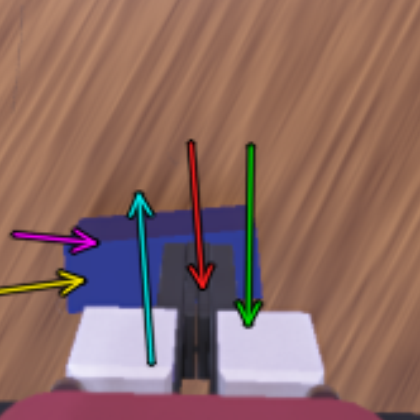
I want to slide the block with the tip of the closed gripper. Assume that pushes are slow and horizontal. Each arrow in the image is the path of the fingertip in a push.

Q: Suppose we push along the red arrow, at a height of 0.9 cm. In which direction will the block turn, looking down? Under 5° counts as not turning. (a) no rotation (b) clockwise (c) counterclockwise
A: b
